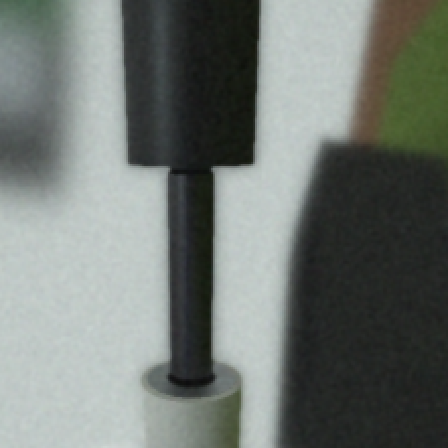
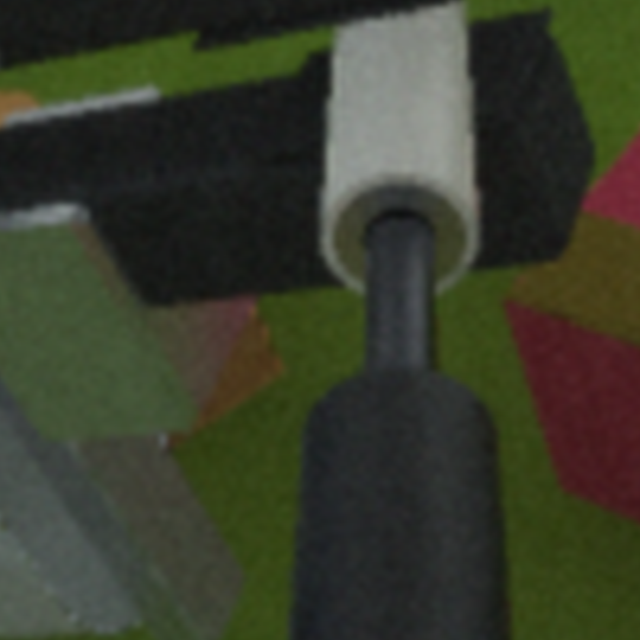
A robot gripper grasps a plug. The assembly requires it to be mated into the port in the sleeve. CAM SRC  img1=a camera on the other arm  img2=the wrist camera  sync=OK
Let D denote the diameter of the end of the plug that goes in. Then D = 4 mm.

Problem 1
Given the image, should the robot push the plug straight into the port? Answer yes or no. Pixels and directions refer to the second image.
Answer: Yes. It's lined up and straight, so slide it straight in.
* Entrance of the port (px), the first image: (191, 377)
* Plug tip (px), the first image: (191, 375)
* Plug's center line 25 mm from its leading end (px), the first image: (190, 65)
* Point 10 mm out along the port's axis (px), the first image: (191, 267)
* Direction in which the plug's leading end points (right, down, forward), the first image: [0.00, 0.94, 0.33]
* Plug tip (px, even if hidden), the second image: (400, 239)
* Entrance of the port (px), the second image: (399, 238)
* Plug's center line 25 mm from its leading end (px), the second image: (400, 542)
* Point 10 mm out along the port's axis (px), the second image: (399, 343)
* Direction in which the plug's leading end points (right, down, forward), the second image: [0.01, -0.61, 0.79]
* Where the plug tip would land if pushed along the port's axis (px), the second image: (400, 237)
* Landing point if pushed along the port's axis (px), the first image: (191, 376)
